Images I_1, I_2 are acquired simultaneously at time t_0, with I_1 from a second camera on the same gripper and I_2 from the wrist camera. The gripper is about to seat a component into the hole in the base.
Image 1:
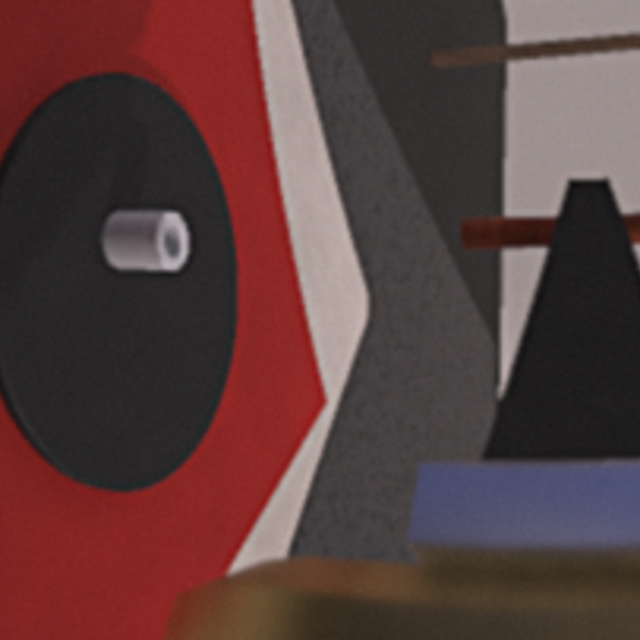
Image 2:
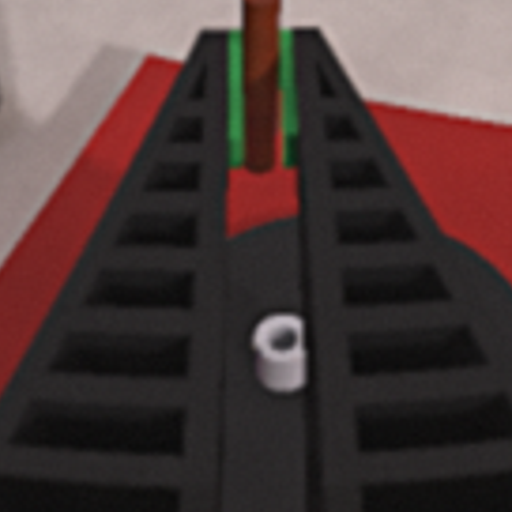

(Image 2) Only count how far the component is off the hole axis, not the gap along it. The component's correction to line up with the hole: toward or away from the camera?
Away
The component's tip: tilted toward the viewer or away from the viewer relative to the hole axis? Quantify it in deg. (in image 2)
away, 0.2°
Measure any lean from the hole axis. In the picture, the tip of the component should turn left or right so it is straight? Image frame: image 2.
right
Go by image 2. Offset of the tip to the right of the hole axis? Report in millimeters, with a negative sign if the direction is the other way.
-3
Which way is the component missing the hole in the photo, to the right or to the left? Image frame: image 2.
It's missing it to the left.
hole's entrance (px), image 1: (173, 241)
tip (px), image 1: (463, 233)
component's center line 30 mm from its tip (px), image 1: (621, 229)
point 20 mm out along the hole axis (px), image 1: (250, 242)
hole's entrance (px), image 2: (282, 337)
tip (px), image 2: (259, 161)
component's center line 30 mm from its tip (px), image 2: (260, 34)
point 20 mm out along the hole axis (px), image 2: (281, 292)
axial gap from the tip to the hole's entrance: 67 mm
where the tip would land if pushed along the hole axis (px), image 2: (268, 346)
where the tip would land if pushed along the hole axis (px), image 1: (164, 237)
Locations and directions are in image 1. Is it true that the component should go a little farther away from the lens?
Yes
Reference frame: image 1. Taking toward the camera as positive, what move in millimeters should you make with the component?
-4 mm
